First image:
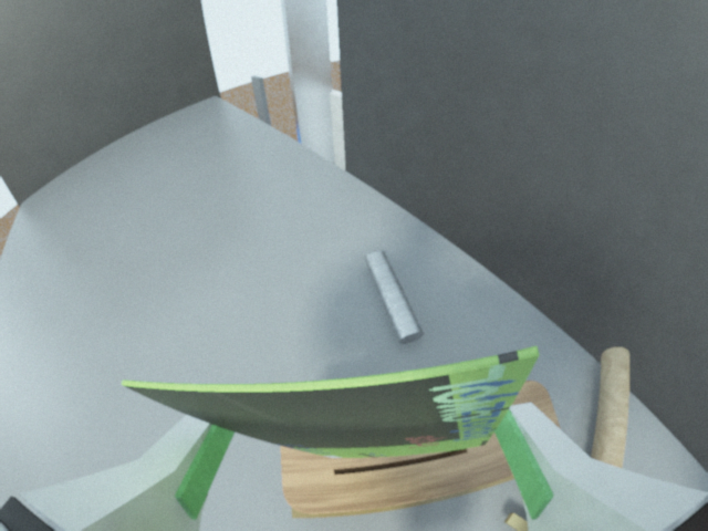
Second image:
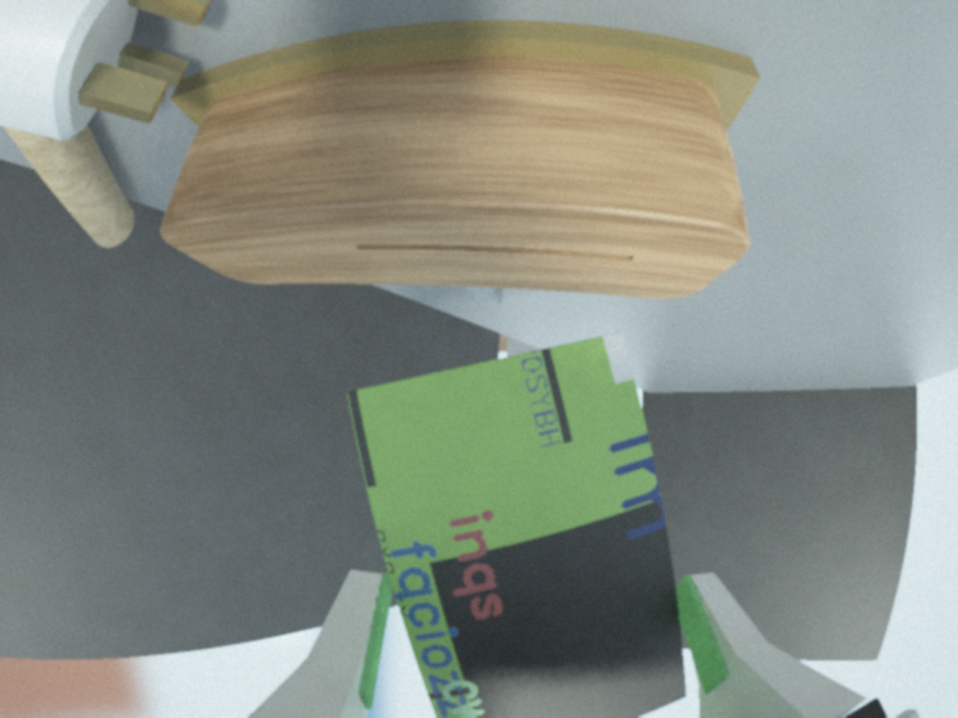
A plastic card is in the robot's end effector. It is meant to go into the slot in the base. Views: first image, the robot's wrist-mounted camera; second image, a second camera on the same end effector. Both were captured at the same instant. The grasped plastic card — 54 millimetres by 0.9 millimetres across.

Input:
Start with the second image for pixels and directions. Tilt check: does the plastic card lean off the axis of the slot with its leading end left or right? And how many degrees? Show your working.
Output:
Leading end at x=488, y=361
50 mm back along its center line: x=546, y=612
If it were straight, that would be at x=468, y=617
The difference has a component of 77.2 px right
At about 5.21 px/mm, that's 77.2 / 5.21 = 14.8 mm
Its rear end leans asin(14.8 / 50) = 17° that way, so its leading end points left
So: Left, 17°

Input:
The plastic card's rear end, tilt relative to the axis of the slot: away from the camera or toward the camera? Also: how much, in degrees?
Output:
Toward, 1°

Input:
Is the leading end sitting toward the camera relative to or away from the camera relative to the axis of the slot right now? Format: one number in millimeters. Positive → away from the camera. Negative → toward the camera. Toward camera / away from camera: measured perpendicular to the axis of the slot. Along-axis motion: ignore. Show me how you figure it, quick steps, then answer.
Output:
Leading end at x=488, y=361, slot at x=491, y=249
Gap along the axis ≈ 21.7 mm
Pushed straight in, it lands at x=496, y=252
Its miss has a component of 3.5 px away from the camera
Scale that way ≈ 2.03 px/mm
Offset = 3.5 / 2.03 = 1.7 mm
So: 1.7

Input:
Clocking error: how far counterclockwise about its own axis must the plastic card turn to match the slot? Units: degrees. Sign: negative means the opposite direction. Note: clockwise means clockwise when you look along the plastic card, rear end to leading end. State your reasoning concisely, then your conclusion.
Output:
Across its leading end, its midline runs from x=354, y=390 to x=614, y=333
Matched to the slot, that would run from x=359, y=392 to x=619, y=329
So it's rolled about 7° clockwise
So: 7
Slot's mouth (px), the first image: x=402, y=463
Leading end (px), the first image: x=406, y=454
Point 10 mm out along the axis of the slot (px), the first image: x=405, y=461
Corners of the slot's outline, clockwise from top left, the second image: x=353, y=244, x=634, y=256, x=630, y=261, x=358, y=250
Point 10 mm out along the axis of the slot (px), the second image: x=487, y=297
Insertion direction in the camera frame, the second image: [0.07, -0.99, 0.15]
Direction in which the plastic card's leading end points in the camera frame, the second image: [-0.22, -0.96, 0.16]
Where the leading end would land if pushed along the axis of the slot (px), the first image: x=399, y=459
